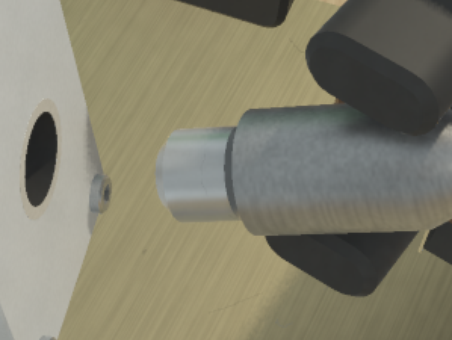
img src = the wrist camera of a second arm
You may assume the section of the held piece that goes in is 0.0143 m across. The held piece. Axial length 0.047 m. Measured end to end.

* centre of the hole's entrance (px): (41, 159)
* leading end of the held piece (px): (169, 176)
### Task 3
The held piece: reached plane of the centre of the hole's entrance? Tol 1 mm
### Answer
no
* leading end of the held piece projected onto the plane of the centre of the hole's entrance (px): (40, 160)
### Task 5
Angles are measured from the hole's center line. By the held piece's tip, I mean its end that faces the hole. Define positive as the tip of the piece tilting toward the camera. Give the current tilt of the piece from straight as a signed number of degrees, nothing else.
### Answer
-10.6
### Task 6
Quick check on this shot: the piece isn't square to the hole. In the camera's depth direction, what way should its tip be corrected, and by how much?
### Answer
Toward the camera, 10.6°
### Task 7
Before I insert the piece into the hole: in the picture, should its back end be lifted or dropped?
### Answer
Dropped
